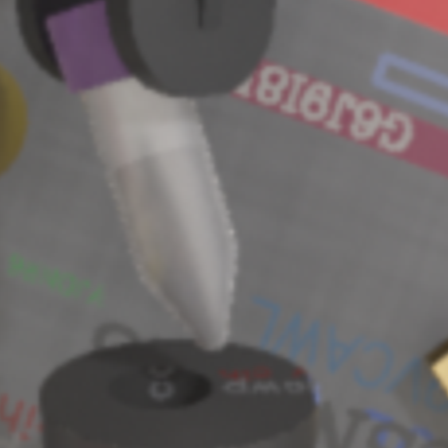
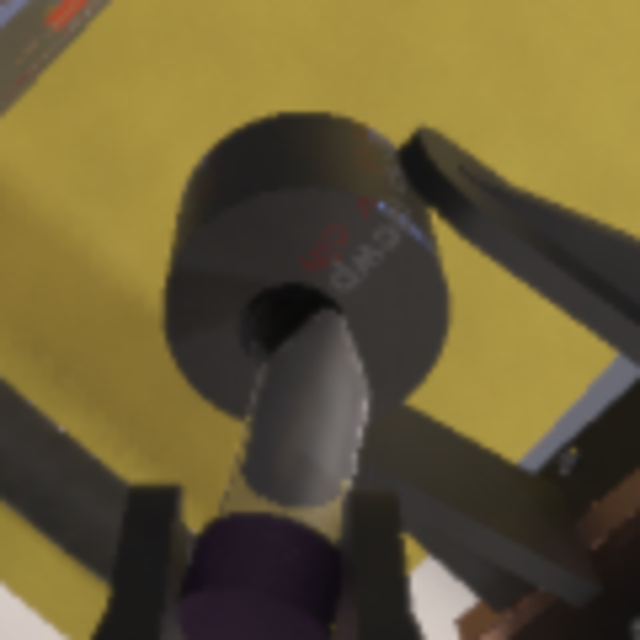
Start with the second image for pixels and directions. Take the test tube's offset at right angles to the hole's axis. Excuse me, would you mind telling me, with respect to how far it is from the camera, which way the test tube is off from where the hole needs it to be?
Too near the camera
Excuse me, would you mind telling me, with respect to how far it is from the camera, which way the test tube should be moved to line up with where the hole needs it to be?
Farther from the camera
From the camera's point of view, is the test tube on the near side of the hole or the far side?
The near side.
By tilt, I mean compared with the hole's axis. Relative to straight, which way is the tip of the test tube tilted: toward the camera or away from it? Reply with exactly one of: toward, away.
toward
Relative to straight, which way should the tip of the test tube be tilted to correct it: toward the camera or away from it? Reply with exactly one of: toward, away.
away
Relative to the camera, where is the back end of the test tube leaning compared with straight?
Away from the camera
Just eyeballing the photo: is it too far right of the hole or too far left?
It's too far right.
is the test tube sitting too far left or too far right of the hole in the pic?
too far right
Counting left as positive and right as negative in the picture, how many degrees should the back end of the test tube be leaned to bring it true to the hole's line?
-12°
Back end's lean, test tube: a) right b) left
b
